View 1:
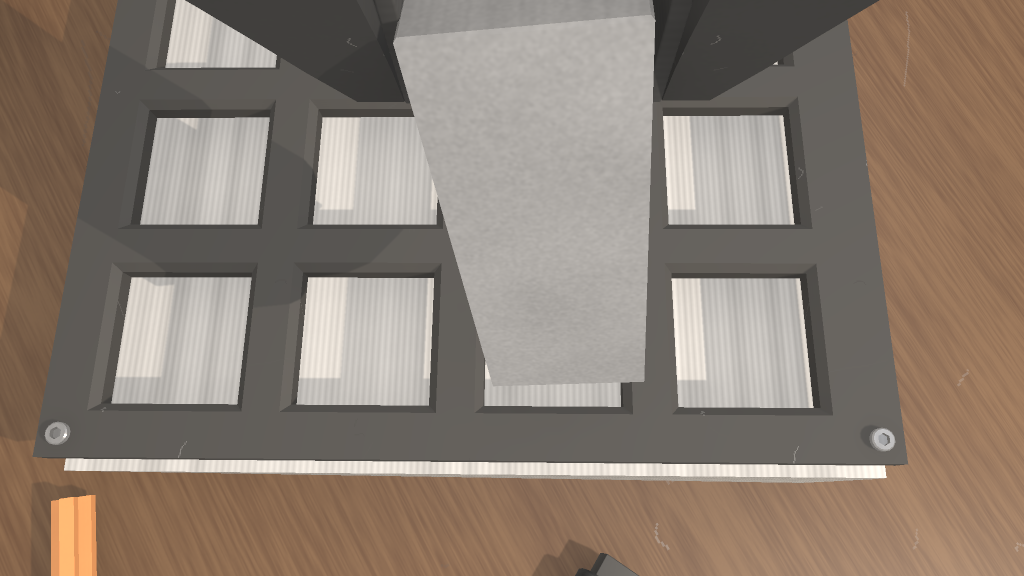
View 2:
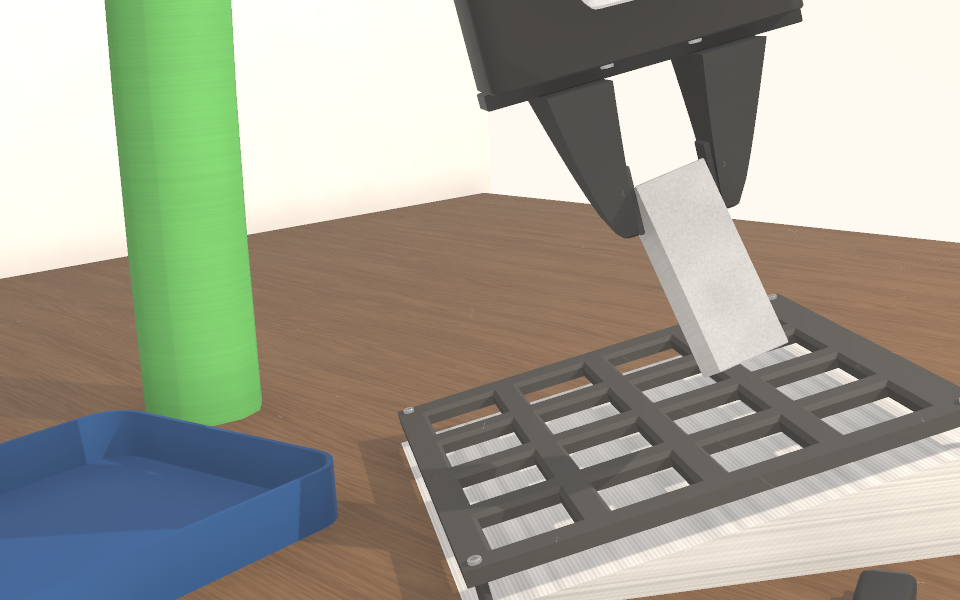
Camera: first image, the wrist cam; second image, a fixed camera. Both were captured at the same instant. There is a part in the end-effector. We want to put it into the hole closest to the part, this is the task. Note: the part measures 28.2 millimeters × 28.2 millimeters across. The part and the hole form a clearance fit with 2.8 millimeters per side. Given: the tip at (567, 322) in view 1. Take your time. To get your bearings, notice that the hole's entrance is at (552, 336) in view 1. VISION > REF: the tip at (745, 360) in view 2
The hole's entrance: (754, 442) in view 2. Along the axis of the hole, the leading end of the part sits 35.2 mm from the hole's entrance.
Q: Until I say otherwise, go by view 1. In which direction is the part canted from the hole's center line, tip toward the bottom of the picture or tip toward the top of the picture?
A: Down
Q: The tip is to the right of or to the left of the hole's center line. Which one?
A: Right
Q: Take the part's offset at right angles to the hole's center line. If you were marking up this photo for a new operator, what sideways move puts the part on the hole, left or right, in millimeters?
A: Left, 1.8 mm
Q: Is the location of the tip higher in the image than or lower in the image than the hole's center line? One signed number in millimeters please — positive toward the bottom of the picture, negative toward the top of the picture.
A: +5.2
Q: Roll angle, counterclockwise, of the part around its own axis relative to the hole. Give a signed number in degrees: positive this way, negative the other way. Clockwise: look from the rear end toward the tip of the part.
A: 0
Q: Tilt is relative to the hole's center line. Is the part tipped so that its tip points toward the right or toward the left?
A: Its tip points toward the right.
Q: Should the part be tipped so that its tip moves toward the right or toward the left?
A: Its tip should move toward the left.
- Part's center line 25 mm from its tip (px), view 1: (557, 240)
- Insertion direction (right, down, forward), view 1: [0.03, 0.28, 0.96]
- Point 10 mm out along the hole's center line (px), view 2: (749, 418)
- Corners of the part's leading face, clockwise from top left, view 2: (705, 377), (767, 350), (787, 342), (721, 371)
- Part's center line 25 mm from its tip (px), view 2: (717, 300)
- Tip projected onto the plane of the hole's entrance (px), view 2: (764, 445)
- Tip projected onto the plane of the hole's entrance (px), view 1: (560, 357)
